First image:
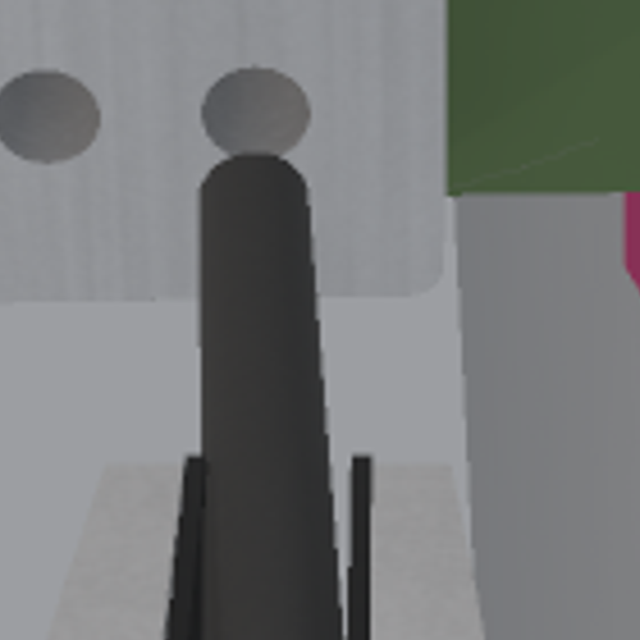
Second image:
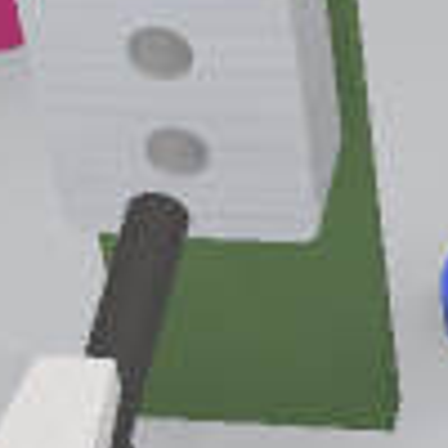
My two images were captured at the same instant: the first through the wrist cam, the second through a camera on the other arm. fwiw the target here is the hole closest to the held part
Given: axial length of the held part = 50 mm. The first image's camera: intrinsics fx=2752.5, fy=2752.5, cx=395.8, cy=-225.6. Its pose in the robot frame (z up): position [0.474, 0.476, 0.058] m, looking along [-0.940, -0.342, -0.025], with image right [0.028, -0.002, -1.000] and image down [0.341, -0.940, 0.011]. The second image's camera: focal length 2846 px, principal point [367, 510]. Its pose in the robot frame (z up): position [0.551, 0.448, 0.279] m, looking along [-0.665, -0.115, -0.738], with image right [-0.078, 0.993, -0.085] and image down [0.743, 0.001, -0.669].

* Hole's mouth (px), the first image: [255, 114]
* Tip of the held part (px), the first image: [253, 199]
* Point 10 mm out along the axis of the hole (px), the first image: [253, 192]
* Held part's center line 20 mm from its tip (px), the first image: [262, 383]
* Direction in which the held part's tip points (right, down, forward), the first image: [-0.07, -0.41, 0.91]
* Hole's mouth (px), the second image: [177, 152]
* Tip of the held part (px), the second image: [158, 215]
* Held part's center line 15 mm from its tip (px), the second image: [131, 310]
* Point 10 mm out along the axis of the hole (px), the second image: [159, 210]
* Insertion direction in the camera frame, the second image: [0.16, -0.74, 0.65]
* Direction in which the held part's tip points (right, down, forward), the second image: [0.15, -0.77, 0.62]
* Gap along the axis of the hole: 10.8 mm
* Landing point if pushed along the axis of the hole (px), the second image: [177, 153]
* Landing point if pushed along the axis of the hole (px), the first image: [256, 114]
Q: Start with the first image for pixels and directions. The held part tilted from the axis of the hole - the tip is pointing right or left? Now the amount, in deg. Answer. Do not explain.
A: 3° left
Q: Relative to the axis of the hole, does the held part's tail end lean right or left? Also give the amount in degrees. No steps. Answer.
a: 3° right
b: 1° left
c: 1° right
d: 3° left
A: a
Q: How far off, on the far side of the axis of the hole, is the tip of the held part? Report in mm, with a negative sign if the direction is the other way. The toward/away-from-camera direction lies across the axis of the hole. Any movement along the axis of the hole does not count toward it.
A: 0.0
